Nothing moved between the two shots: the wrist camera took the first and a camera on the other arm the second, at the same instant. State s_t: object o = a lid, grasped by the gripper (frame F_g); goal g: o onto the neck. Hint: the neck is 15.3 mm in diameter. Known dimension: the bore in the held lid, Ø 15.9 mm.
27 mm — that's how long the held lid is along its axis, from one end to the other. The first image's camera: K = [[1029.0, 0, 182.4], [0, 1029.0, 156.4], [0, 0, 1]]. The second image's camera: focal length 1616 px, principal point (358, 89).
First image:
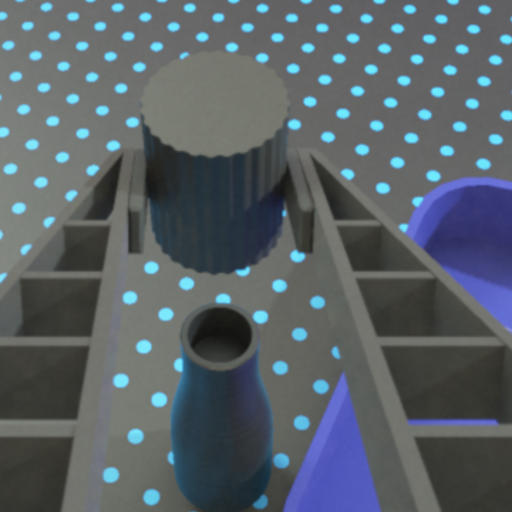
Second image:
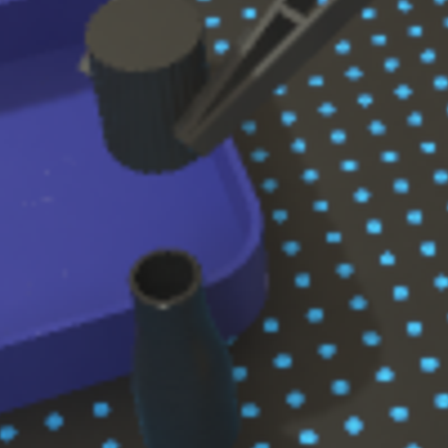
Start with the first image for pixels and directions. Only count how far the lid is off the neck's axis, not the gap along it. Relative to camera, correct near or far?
Far

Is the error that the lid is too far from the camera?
No
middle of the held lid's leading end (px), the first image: (217, 221)
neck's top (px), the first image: (219, 334)
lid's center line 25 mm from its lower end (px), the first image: (214, 111)
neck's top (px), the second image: (165, 275)
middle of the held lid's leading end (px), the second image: (159, 132)
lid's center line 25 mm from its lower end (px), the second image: (144, 38)
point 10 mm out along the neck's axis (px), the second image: (160, 245)
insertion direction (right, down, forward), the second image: [0.02, 0.70, 0.72]
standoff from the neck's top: 40 mm
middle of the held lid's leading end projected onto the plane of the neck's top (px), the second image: (180, 263)
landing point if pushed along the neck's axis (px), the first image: (220, 353)
